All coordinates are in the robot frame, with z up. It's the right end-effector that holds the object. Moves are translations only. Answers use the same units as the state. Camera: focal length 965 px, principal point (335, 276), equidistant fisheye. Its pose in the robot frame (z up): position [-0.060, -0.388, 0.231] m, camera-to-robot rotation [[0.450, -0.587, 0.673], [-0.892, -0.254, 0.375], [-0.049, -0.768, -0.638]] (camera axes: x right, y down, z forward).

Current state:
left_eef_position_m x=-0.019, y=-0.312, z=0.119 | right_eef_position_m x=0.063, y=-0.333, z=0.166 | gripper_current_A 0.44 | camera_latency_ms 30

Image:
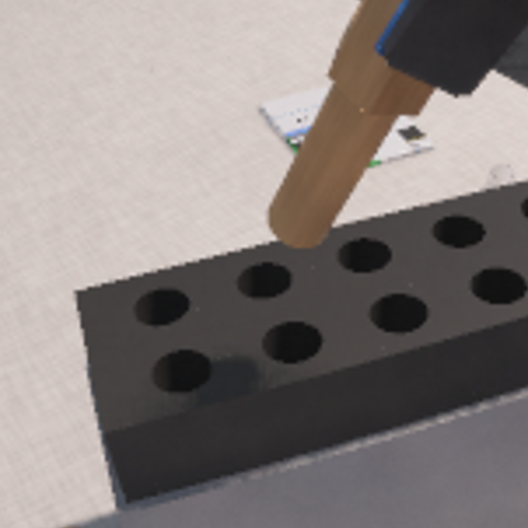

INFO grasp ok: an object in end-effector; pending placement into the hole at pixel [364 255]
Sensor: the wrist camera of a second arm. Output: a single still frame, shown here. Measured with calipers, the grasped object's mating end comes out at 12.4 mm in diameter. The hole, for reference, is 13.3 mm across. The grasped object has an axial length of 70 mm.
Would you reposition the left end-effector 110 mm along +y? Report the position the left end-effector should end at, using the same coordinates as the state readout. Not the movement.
x=-0.019, y=-0.202, z=0.119
